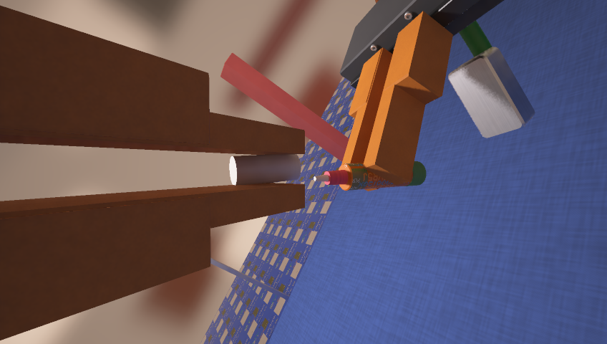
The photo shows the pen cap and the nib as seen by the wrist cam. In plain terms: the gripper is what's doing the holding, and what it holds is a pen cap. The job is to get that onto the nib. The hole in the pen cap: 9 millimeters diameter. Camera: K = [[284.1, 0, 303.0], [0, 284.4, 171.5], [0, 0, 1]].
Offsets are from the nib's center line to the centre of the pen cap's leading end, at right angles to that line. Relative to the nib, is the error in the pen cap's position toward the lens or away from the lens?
Toward the lens
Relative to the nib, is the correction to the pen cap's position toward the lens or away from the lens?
Away from the lens
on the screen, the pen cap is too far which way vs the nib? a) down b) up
b
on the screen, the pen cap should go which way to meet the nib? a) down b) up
a
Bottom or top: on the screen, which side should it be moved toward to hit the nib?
bottom
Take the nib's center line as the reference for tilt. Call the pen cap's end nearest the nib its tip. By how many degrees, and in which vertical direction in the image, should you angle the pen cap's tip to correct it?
2.0° down
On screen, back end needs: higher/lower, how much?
Higher, 2.0°
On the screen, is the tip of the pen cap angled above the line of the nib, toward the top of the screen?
Yes
